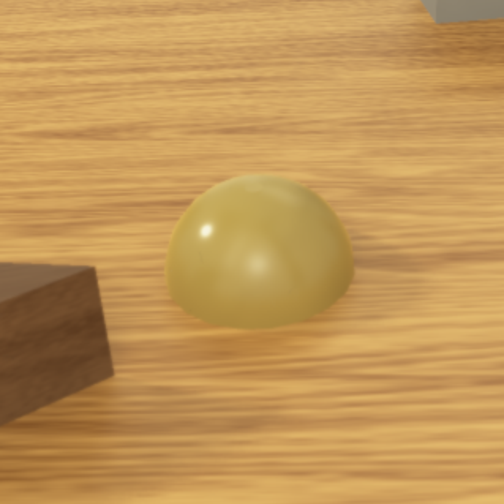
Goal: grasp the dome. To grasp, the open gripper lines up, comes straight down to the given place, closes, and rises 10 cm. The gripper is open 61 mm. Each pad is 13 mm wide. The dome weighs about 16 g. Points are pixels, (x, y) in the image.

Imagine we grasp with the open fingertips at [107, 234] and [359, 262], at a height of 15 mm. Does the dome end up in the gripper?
No
